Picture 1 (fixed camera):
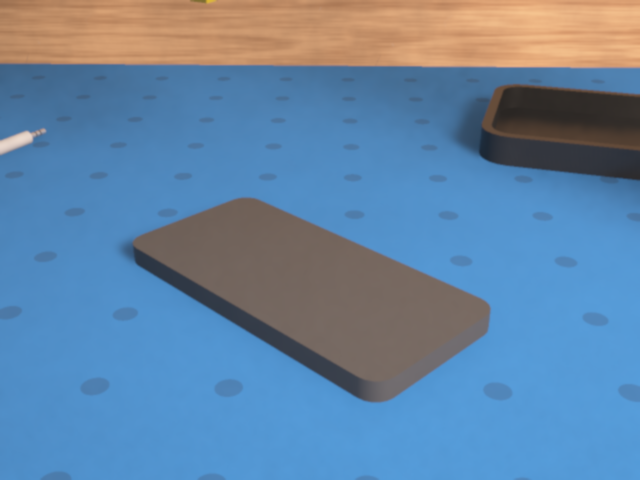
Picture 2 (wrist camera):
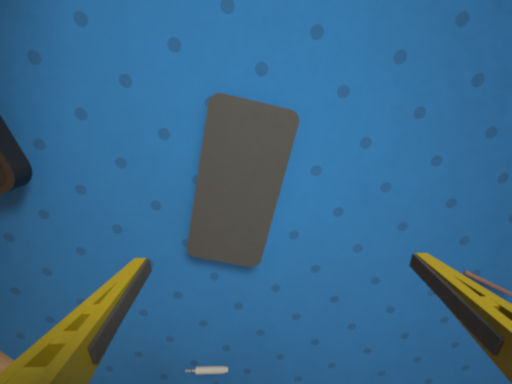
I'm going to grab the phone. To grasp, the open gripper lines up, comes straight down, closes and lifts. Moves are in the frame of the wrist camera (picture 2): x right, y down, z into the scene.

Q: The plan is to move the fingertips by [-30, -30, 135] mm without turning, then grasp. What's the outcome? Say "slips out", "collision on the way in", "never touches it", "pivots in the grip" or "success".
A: success
